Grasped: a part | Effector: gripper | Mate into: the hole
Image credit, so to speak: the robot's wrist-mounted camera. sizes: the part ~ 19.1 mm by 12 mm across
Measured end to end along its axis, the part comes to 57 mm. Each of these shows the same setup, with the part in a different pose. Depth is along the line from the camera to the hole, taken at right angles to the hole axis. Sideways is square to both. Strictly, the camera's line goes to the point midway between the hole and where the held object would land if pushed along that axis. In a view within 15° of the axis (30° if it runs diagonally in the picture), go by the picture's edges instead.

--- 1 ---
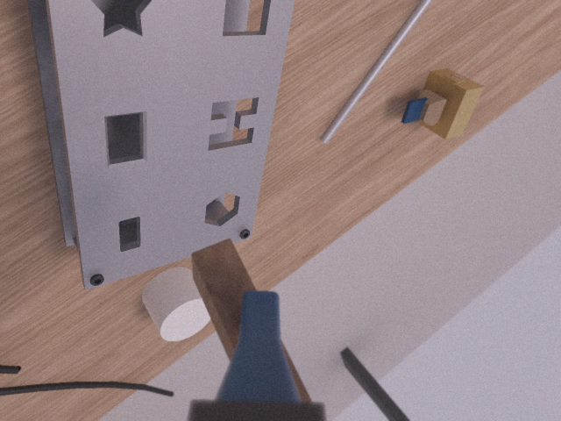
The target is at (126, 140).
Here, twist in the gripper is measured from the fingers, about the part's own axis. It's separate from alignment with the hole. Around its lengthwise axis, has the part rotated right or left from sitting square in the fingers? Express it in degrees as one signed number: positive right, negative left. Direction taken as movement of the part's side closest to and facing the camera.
-13
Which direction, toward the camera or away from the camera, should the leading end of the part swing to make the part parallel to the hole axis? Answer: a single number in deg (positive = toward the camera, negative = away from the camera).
-16
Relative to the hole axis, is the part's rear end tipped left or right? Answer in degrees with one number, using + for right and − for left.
-10
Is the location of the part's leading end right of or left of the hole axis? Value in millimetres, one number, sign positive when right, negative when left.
-0.6
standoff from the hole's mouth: 72.0 mm

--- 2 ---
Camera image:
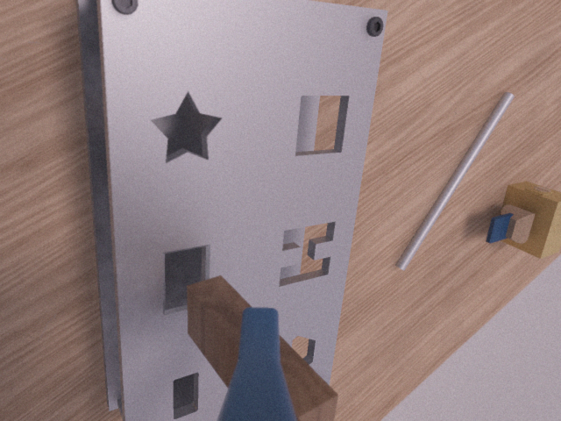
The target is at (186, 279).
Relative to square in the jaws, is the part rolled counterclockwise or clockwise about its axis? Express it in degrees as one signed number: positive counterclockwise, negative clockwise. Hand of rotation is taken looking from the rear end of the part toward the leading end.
-2
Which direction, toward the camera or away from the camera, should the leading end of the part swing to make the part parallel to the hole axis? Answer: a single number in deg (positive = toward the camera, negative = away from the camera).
-5
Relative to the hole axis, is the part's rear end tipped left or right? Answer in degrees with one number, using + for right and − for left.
3
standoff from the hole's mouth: 7.6 mm

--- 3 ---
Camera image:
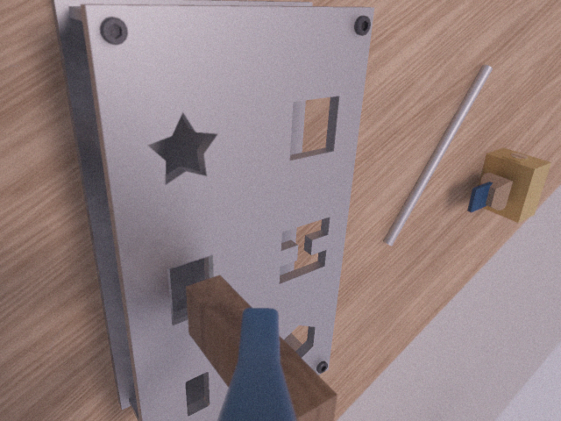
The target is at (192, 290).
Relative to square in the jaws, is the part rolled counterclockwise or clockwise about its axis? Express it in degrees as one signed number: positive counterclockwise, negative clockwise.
0
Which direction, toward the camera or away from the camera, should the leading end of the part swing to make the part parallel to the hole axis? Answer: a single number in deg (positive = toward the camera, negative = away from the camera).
0
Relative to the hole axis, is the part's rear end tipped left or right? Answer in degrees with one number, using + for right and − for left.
0
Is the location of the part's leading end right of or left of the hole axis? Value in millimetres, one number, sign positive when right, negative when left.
0.0
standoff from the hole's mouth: 8.2 mm

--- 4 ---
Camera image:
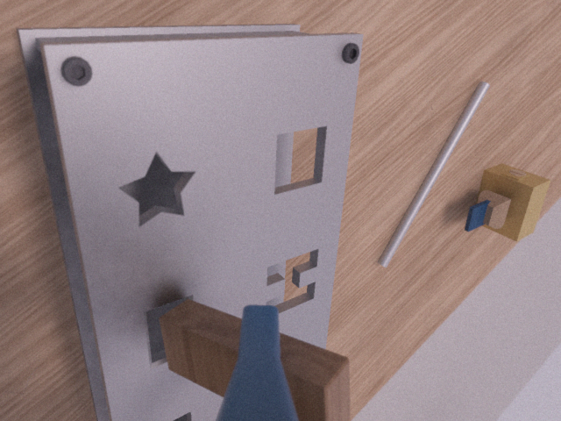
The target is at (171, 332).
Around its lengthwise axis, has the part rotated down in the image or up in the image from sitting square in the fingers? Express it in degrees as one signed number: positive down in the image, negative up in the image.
-2
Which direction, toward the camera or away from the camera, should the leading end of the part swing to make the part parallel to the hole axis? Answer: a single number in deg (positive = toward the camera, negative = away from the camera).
1
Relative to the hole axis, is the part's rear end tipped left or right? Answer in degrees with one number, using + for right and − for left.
22
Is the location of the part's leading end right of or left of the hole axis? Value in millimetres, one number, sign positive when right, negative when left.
1.2
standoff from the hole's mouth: 3.4 mm

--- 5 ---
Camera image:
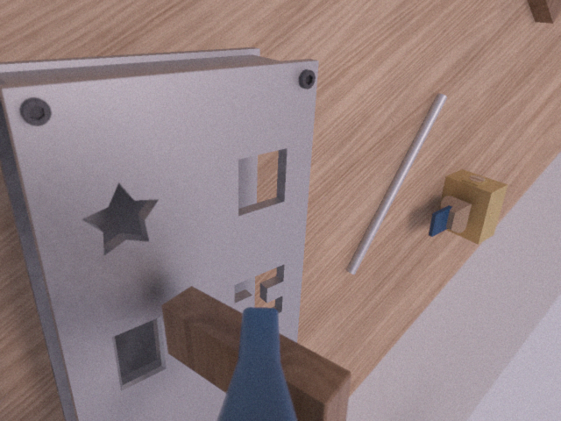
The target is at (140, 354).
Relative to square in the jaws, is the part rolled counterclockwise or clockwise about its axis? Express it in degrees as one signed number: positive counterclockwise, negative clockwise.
1
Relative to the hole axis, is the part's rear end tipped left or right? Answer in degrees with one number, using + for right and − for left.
13
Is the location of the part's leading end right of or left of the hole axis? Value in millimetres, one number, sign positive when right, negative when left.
15.5
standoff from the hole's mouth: 8.6 mm

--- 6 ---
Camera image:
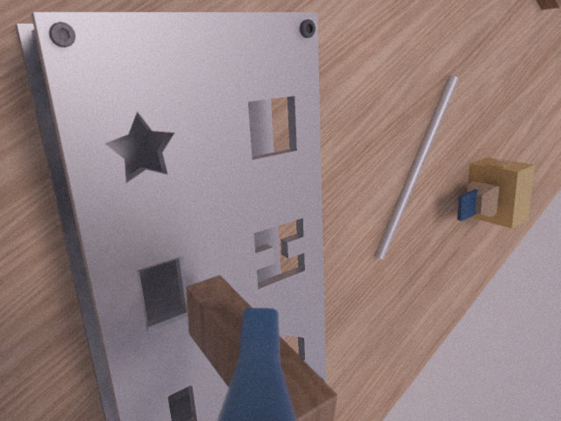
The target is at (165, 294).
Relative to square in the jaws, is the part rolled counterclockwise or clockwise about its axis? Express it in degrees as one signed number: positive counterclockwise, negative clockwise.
0
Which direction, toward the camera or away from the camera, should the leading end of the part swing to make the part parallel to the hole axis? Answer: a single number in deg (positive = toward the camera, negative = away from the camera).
-8
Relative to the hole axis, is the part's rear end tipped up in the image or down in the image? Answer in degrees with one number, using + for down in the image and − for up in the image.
5
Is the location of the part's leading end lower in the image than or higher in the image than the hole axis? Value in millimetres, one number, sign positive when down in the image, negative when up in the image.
-6.2
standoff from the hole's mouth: 13.3 mm

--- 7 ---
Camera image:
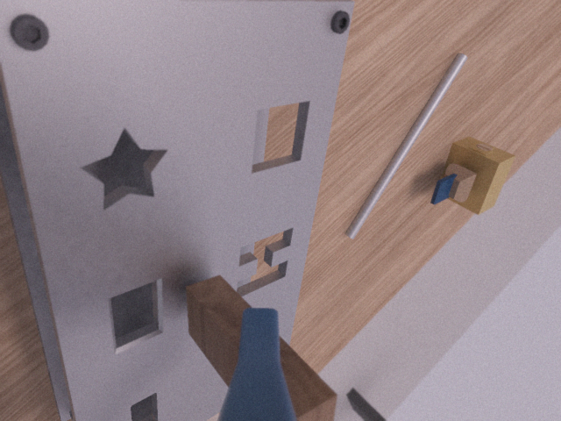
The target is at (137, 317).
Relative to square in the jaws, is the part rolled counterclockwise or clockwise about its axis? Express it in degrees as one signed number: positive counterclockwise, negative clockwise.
0
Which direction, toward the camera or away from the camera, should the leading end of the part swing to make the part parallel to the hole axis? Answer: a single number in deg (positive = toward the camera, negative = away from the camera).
8
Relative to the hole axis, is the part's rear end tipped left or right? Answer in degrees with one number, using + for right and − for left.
-1
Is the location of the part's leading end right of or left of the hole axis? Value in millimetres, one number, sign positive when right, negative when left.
18.0
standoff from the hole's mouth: 3.8 mm

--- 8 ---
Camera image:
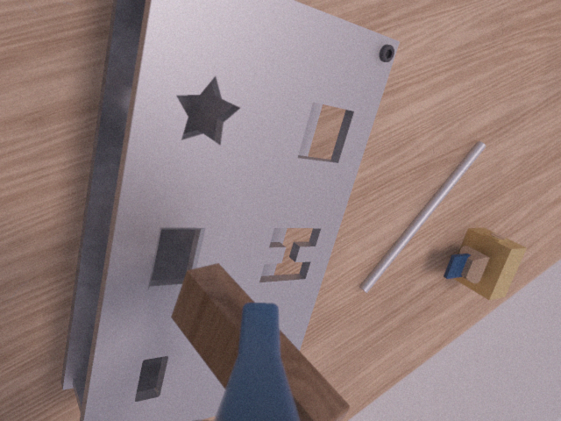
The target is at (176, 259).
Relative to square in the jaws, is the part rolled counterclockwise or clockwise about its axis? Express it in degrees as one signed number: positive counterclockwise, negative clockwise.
-13
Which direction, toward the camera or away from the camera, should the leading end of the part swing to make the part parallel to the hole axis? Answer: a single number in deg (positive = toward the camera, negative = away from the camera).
-17
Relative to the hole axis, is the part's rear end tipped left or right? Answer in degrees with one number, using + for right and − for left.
2
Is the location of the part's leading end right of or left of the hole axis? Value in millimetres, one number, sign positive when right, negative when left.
-1.5
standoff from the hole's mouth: 15.5 mm
